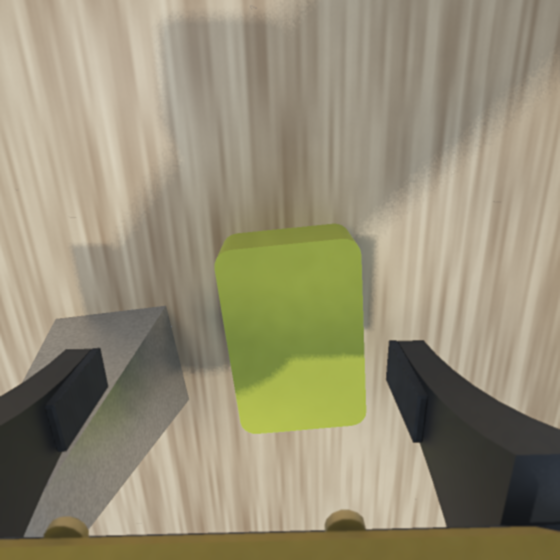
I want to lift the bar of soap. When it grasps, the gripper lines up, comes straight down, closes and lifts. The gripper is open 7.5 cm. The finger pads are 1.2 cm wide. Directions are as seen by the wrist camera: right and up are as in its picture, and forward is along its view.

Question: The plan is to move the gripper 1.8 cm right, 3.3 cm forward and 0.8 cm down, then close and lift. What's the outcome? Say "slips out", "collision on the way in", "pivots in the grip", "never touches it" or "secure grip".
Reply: never touches it

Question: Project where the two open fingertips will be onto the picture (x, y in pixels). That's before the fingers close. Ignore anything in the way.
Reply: (197, 368) and (412, 362)
